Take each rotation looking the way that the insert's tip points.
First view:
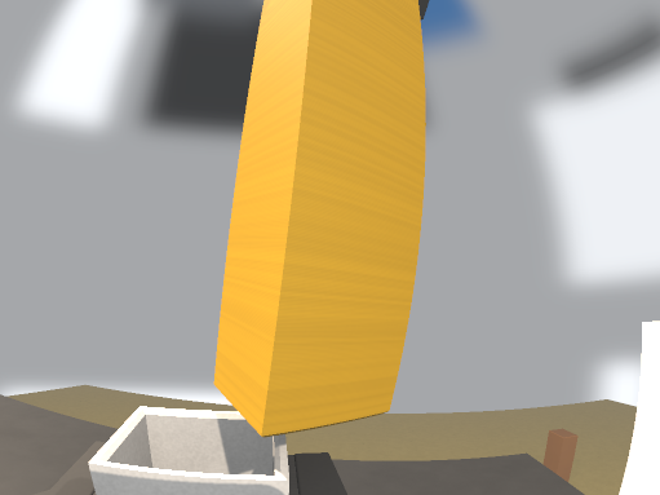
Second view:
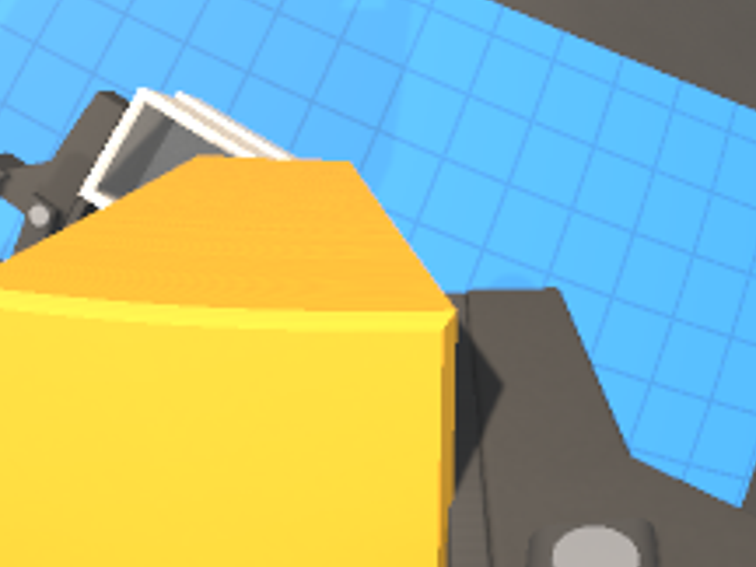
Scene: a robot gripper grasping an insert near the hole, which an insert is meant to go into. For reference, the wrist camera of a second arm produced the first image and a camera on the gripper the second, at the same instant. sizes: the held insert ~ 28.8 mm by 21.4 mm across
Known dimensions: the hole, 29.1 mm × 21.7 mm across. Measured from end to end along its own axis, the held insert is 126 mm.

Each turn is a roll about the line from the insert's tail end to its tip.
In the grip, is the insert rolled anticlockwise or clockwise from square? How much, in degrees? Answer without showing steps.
0°
